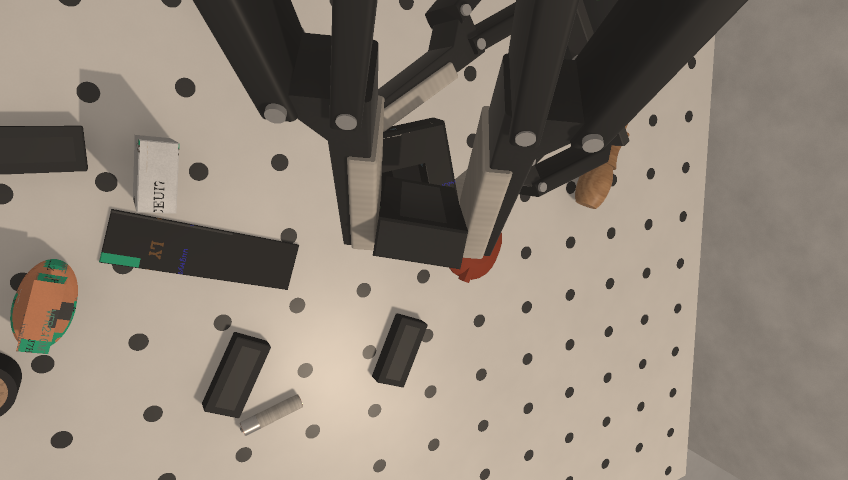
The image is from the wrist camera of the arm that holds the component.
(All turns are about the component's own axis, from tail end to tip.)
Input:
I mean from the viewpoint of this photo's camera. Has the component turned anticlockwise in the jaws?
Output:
no
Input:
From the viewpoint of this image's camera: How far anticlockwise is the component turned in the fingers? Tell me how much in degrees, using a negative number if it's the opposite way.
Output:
-5
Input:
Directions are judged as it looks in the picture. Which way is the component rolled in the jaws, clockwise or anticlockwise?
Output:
clockwise
